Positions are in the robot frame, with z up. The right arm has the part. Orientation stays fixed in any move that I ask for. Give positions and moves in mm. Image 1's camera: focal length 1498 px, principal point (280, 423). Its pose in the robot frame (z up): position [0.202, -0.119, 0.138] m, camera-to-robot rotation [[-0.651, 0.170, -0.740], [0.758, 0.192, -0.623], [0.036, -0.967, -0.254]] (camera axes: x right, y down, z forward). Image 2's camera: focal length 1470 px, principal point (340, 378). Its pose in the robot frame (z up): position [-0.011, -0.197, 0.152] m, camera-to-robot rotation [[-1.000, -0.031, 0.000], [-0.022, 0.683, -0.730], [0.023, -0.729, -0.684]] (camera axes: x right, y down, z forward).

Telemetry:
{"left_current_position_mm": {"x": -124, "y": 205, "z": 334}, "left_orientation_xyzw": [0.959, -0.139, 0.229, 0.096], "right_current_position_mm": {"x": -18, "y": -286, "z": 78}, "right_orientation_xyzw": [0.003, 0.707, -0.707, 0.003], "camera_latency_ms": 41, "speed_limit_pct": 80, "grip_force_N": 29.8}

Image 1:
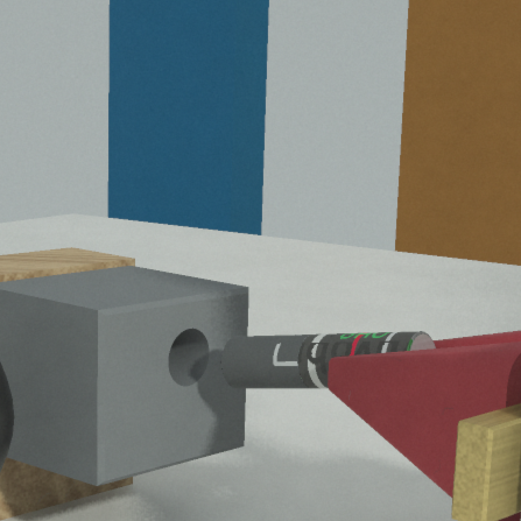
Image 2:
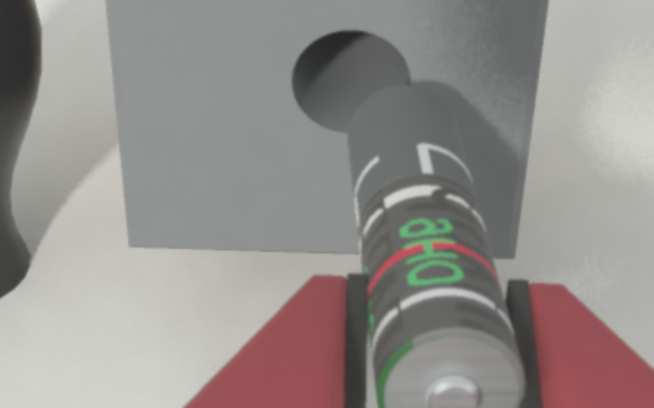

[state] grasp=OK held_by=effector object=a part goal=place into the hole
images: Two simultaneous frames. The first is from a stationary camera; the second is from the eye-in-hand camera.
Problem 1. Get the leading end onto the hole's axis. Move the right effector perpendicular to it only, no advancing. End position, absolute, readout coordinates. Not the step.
{"x": -13, "y": -286, "z": 78}
